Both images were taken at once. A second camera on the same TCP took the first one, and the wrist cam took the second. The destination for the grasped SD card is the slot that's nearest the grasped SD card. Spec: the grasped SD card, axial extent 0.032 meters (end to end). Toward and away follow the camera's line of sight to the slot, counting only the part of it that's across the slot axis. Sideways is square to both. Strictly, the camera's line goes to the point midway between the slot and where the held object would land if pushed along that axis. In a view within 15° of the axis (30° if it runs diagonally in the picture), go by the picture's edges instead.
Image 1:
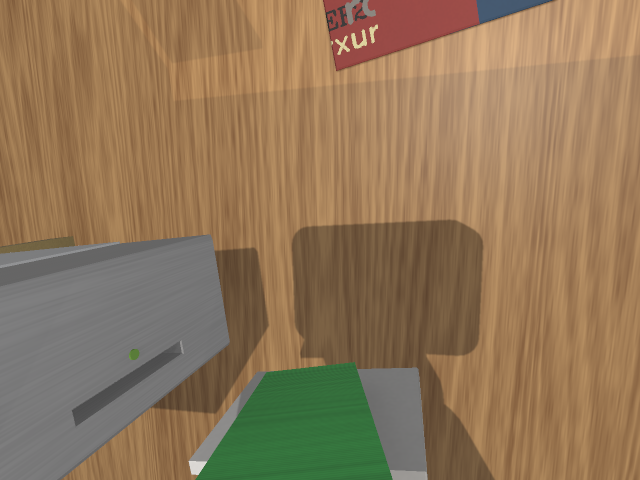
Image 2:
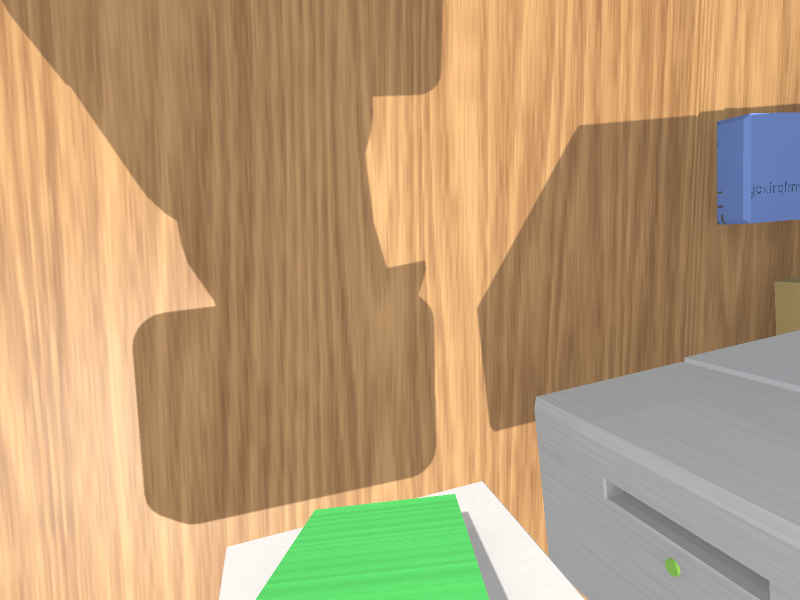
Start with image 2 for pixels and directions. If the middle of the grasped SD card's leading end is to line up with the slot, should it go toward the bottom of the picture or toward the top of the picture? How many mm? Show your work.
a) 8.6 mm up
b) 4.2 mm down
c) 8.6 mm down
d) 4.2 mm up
Leading end at (525, 537), slot at (671, 532)
Gap along the axis ≈ 19.3 mm
Pushed straight in, it lands at (672, 490)
Its miss has a component of 40.2 px toward the top of the picture
Scale that way ≈ 9.63 px/mm
Offset = 40.2 / 9.63 = 4.2 mm
So: b
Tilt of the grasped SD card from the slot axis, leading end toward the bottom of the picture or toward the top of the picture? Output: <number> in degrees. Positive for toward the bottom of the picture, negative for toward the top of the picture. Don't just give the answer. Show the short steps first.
Leading end at (525, 537)
10 mm back along its center line: (437, 562)
If it were straight, that would be at (439, 564)
The difference has a component of 3.2 px toward the top of the picture
At about 10.75 px/mm, that's 3.2 / 10.75 = 0.3 mm
Its back end leans asin(0.3 / 10) = 2° that way, so its leading end points toward the bottom of the picture
So: +2
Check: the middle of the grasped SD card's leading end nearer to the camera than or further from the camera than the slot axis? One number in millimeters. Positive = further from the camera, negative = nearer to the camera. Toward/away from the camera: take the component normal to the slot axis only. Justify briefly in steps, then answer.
Image 2: leading end at (525, 537), slot at (671, 532)
Image 1: leading end at (229, 413), slot at (137, 376)
Let g be the gap along the axis, d the offset away from image 2's camera, and s the offset downward in image 2
s ≈ -4.2 mm
In image 2 it looks 13.7 mm out along the axis: 0.82 g + 0.57 d + 0.02 s = 13.7
In image 1 it looks 5.0 mm across the axis (down is positive): -0.93 d - 0.37 s = 5.0
Solving: g = 19.4 mm, d = -3.7 mm
So: -3.7
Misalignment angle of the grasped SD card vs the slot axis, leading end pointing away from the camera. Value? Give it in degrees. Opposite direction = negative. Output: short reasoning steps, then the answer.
If it were straight, the grasped SD card would be seen about 67° from end-on
It's seen about 72° from end-on
Its back end leans 72 - 67 = 5° further from the camera, so its leading end points nearer to the camera
So: -5
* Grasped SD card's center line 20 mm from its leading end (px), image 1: (343, 414)
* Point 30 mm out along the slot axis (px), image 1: (283, 384)
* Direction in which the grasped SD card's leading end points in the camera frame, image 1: [-0.96, 0.11, 0.25]
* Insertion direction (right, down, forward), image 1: [-0.94, 0.08, 0.32]
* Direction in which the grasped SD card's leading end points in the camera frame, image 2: [0.96, -0.18, 0.20]
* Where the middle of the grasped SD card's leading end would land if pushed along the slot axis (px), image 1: (141, 405)
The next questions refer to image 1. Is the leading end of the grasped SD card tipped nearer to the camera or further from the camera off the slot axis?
Nearer
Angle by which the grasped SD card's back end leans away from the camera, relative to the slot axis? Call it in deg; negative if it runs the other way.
+3
